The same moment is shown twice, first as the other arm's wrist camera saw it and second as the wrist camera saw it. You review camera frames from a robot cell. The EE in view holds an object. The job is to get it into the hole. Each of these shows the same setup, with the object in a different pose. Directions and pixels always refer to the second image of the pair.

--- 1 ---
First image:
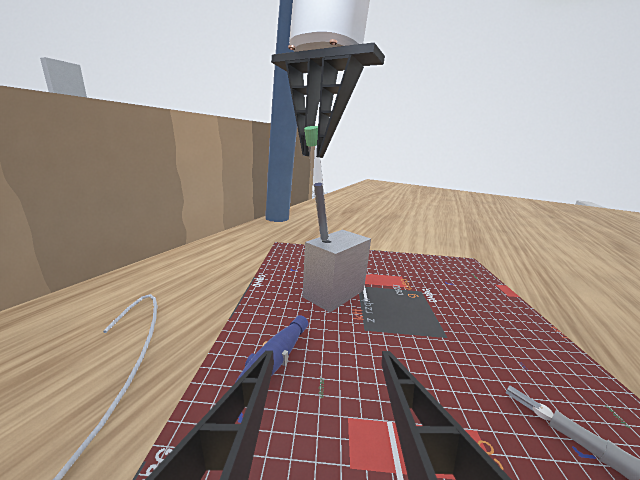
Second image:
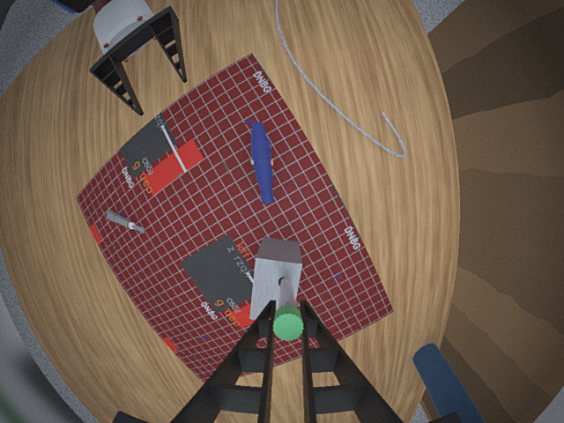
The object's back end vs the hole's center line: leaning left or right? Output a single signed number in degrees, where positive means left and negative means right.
-0.3
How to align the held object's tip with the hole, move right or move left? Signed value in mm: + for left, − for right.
1.7
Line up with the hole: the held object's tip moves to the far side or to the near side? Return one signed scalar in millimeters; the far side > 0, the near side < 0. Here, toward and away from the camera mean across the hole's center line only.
1.4
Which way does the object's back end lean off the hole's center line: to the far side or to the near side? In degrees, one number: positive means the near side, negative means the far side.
17.5
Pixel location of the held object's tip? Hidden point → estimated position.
(286, 282)
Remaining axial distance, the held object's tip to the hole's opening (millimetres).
2.4 mm

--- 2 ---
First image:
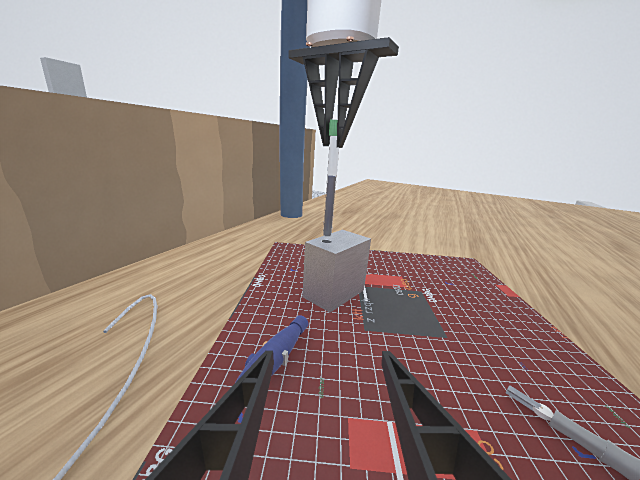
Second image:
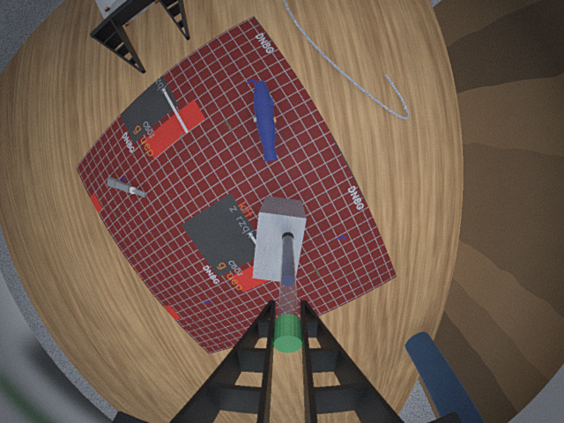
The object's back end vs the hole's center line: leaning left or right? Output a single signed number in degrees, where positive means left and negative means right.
0.0
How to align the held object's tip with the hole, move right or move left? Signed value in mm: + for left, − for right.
0.0
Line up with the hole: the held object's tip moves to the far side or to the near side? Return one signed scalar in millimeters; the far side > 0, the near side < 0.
0.0
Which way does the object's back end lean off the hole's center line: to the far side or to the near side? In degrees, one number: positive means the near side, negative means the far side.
0.0
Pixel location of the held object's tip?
(287, 240)
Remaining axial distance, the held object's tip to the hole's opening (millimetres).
5.6 mm

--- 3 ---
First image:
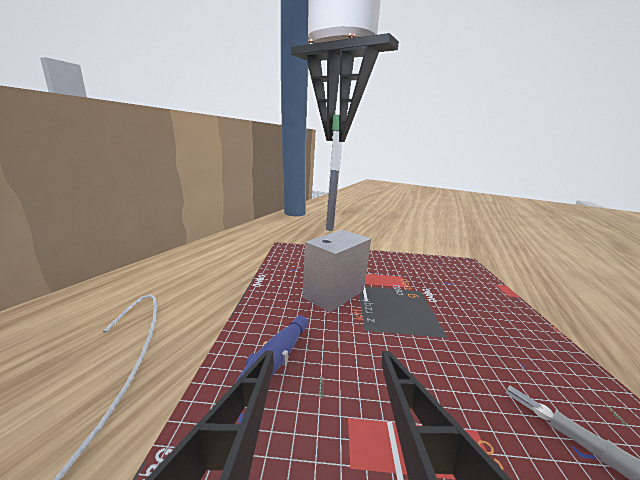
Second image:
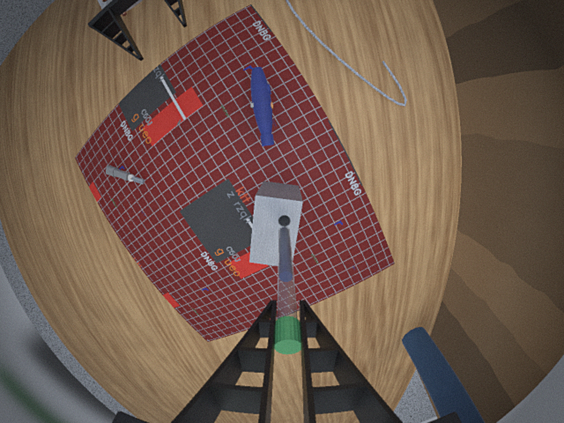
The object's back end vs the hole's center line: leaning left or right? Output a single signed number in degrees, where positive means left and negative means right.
-1.8
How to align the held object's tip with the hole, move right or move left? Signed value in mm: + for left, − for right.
0.1
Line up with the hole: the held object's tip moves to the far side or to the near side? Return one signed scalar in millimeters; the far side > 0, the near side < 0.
-3.8
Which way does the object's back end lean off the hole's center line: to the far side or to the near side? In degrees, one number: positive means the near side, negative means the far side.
-3.4
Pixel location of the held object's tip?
(284, 230)
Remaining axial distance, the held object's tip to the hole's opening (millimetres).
10.4 mm

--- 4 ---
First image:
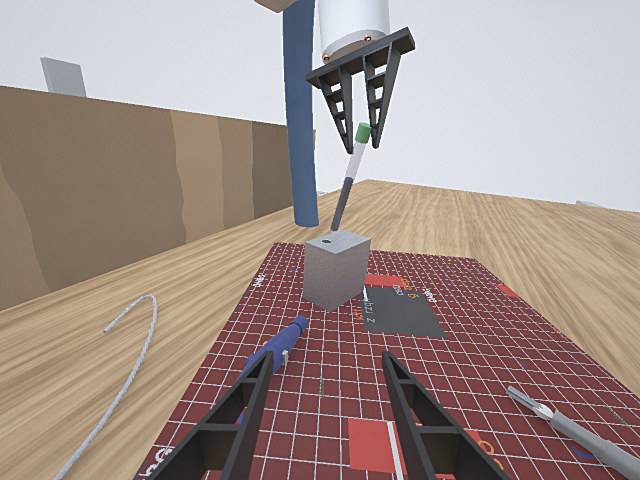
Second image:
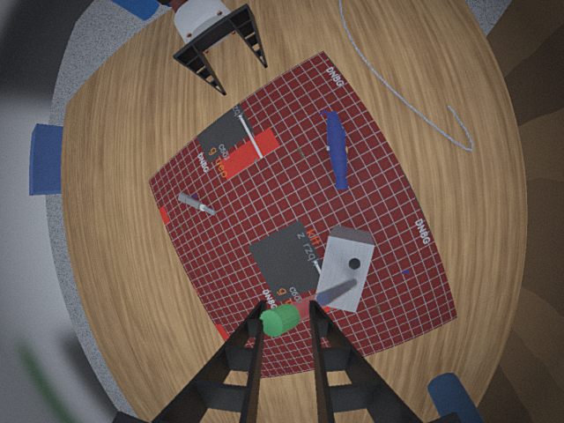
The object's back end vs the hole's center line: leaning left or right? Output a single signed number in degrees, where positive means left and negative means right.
16.3
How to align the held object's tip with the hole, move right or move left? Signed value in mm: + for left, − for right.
-0.8
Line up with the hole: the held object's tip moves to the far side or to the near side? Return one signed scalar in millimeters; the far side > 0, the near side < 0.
-12.5
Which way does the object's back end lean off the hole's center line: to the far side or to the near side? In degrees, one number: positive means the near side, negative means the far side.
12.5
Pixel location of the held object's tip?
(352, 282)
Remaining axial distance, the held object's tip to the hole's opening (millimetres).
8.8 mm

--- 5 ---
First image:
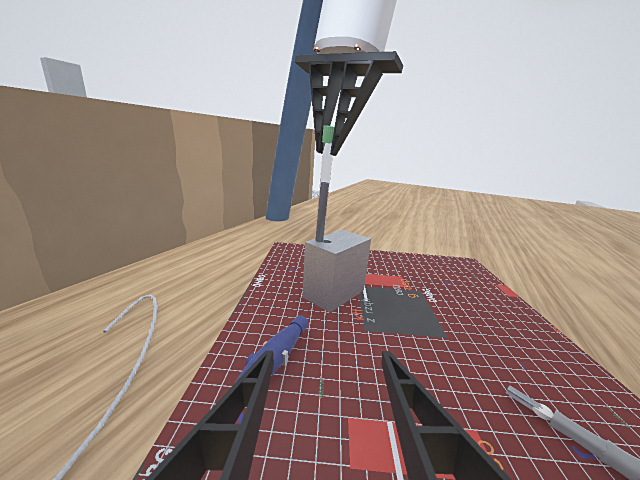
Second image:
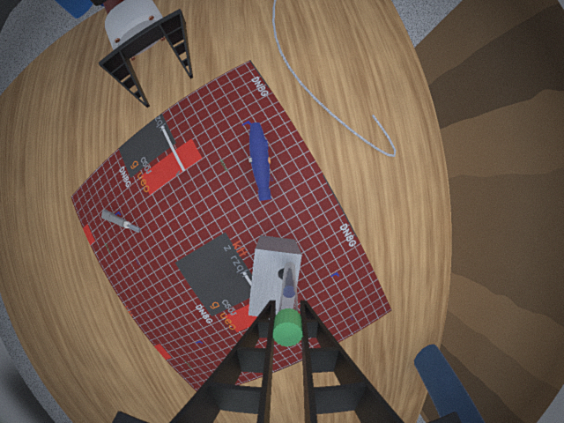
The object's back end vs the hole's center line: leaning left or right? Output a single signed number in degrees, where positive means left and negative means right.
3.4
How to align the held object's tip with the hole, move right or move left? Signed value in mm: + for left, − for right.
5.6
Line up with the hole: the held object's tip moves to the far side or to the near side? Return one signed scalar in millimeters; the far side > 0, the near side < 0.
5.6
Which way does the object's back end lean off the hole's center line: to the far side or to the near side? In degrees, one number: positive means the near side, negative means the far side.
4.3
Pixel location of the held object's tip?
(289, 266)
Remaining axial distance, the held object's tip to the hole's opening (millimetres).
0.5 mm
